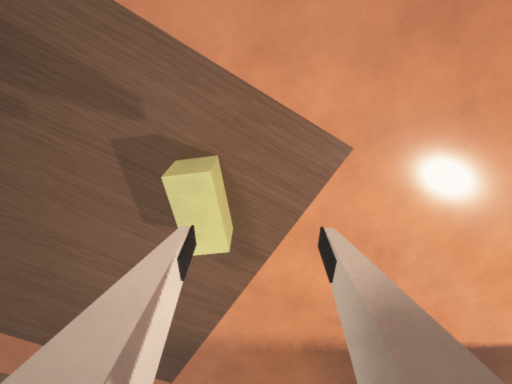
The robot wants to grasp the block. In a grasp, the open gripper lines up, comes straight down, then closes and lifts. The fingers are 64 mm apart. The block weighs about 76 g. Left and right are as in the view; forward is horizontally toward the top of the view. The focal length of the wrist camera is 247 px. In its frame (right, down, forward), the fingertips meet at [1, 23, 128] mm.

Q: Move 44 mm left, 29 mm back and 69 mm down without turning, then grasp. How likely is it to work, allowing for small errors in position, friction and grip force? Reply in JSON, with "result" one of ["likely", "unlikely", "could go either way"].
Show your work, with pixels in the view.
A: Open fingertips: [164, 211] and [242, 212]
Their height above the table: 18 mm
Way in: clear.
The fingers overlap it by 15 mm from their tips.
Width at the pads: 36 mm
Once gripped, the pads press on it about 5° from head-on.
Weight: about 76 g
Center of mass: [202, 206], 5 mm horizontally from the middle of where it's gripped
The pads can hold that.
Answer: {"result": "likely"}

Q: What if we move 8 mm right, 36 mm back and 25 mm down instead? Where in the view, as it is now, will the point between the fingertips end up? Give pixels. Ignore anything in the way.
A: [269, 255]

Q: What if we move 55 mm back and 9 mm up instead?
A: [256, 321]

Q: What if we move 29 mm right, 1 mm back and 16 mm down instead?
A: [306, 219]

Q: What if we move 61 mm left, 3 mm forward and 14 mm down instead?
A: [149, 214]

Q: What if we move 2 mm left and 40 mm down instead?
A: [255, 198]

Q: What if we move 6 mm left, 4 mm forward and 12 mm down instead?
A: [245, 216]

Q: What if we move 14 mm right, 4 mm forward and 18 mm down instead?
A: [281, 211]

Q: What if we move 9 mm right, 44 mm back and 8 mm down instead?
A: [271, 284]
